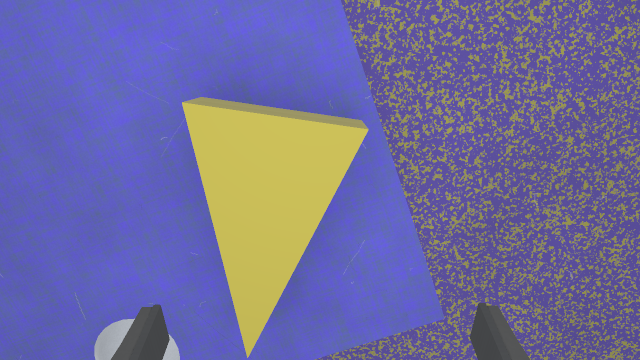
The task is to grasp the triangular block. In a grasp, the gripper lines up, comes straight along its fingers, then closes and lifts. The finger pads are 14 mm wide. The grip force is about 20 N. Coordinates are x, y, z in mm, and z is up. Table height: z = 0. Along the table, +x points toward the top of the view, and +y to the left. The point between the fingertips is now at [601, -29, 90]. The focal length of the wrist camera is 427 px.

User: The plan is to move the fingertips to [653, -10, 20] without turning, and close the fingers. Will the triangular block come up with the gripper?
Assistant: Yes.

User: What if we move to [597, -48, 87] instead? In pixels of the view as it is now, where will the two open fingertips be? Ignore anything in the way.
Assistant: [236, 328] and [533, 326]

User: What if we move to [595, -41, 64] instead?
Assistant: [228, 293] and [481, 291]
